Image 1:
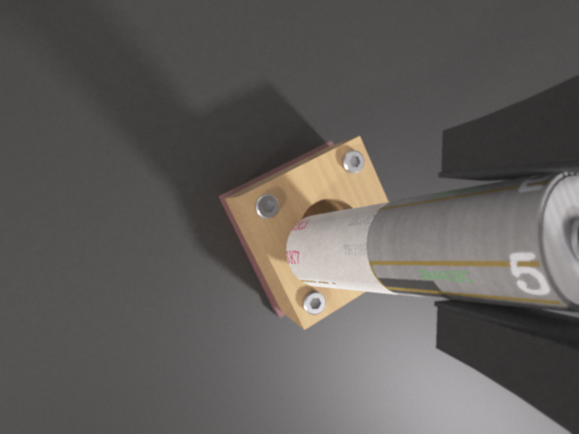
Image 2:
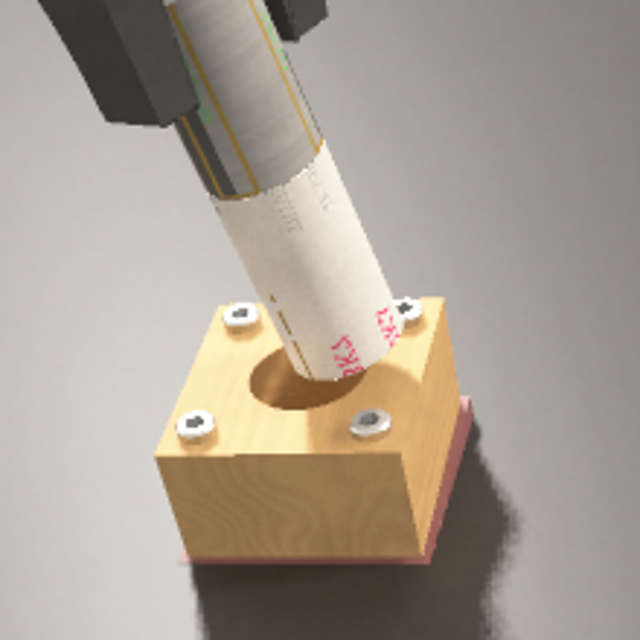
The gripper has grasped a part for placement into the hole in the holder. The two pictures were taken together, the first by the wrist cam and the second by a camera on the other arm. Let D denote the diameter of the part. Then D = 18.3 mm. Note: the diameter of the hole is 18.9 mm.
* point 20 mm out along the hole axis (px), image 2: [281, 263]
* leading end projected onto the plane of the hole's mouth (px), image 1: [310, 248]

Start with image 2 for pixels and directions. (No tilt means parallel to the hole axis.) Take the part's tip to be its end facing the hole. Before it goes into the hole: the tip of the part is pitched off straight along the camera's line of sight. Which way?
Toward the lens

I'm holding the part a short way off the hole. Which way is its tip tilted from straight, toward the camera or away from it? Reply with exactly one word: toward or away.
toward
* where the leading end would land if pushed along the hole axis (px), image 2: [353, 368]

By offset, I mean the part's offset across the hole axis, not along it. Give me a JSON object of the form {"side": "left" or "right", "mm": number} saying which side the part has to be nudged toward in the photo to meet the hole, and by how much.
{"side": "left", "mm": 7.3}
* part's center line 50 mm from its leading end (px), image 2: [211, 50]
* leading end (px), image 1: [316, 250]
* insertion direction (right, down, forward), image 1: [-0.31, -0.02, 0.95]
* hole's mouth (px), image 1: [330, 232]
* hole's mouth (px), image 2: [307, 373]
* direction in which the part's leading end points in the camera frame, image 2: [0.33, 0.67, 0.67]
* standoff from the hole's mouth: 4.5 mm
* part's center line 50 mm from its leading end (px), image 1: [481, 243]

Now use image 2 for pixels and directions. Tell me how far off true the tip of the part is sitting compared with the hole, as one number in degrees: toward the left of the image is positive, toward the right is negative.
-11°

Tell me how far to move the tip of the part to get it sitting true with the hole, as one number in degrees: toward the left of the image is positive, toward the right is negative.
11°
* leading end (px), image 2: [348, 344]

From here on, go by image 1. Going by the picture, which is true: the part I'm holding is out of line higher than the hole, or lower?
lower

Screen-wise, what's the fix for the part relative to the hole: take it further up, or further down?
Take it further up on the screen.
